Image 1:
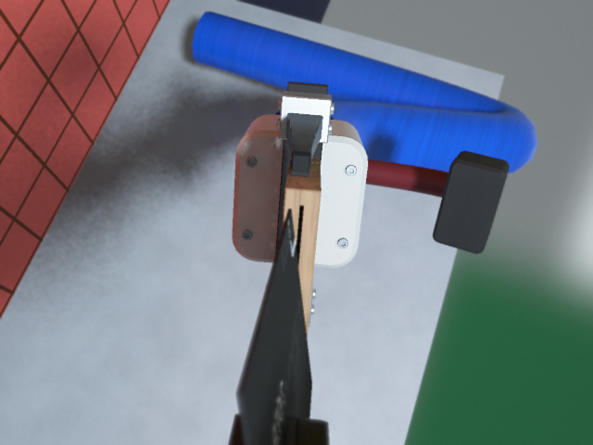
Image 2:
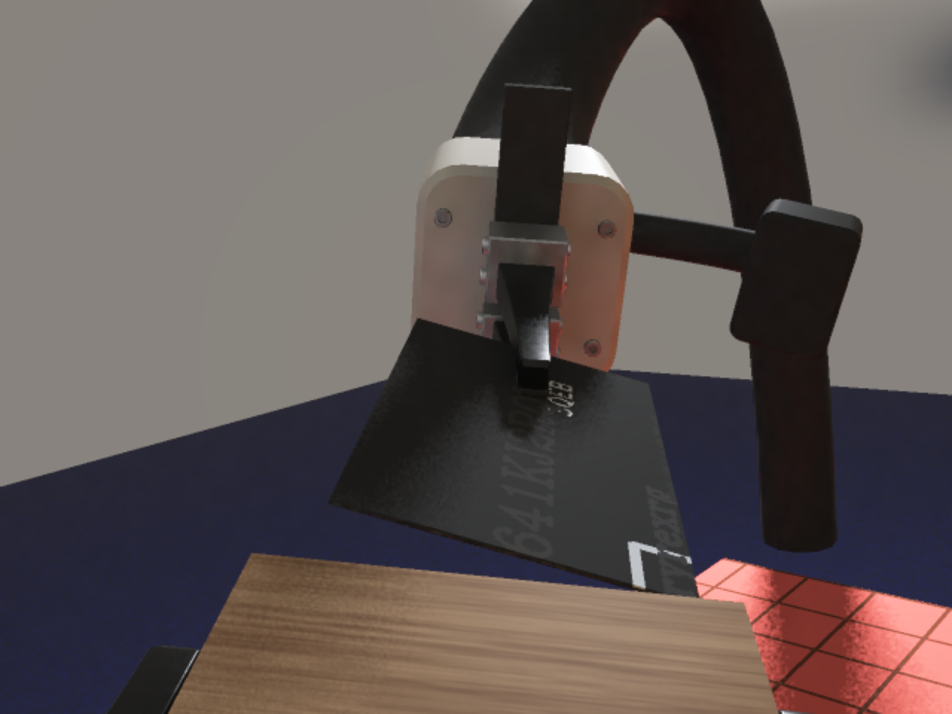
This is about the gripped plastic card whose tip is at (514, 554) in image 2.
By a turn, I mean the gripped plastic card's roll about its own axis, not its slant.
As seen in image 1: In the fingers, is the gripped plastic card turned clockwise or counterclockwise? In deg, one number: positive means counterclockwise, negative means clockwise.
11
